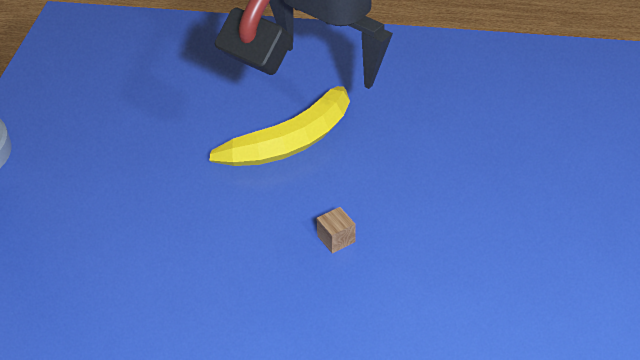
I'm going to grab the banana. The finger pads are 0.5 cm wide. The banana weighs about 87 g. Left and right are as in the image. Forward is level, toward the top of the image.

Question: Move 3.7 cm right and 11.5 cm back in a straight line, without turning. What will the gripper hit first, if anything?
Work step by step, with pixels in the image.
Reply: Path of the gripper's tip: [327, 67] to [373, 154]
Height above the table: 8.6 cm to 8.6 cm
Nothing is in the way.
Answer: Nothing
